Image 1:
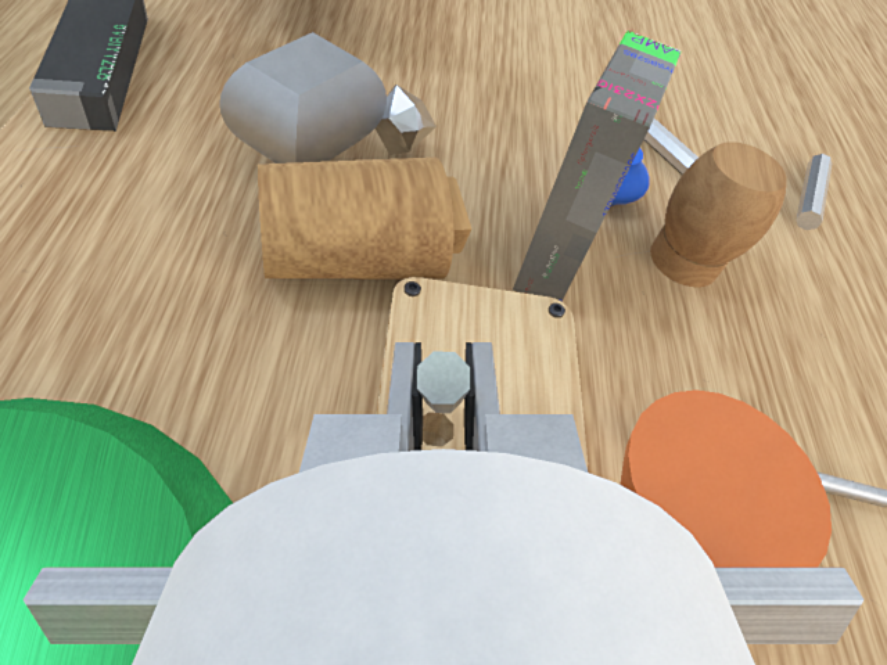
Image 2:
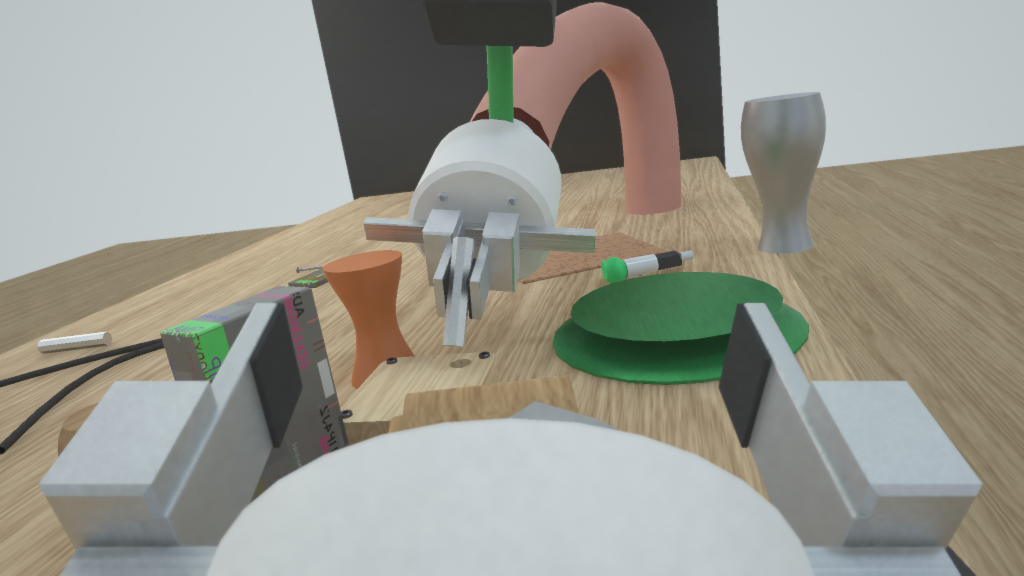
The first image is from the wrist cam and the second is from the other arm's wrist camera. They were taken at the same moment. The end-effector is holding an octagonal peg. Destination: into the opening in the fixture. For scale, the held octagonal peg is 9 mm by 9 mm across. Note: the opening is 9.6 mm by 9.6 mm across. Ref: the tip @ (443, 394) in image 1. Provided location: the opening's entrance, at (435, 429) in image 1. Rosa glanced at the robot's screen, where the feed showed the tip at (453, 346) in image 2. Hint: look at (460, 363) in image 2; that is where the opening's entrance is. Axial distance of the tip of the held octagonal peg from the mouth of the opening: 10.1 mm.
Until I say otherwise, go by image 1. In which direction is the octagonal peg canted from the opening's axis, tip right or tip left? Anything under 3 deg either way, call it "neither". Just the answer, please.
neither

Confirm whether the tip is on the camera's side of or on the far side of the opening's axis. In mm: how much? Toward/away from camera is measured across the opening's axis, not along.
far side, 4 mm

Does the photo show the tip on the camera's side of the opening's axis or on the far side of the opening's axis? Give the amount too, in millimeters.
far side, 4 mm

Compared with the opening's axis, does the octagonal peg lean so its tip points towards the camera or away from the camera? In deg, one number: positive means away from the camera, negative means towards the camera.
29

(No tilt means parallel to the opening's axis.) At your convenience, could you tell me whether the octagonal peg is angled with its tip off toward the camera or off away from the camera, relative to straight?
Away

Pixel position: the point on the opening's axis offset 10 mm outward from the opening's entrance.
(441, 409)

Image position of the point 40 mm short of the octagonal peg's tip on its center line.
(443, 381)

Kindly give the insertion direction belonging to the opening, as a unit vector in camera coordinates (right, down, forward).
[-0.17, 0.59, 0.79]

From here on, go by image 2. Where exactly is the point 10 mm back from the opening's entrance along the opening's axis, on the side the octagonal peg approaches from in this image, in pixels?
(456, 342)

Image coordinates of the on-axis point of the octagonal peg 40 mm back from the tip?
(462, 256)

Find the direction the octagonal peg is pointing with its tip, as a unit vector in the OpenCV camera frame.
[-0.08, 0.98, -0.16]

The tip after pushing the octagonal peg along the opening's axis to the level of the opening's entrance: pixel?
(457, 367)

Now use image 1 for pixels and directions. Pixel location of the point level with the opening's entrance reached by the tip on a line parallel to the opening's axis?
(436, 414)

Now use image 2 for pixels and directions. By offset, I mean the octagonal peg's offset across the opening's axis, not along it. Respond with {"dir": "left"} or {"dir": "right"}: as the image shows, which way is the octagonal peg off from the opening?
{"dir": "left"}

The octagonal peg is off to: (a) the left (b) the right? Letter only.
a
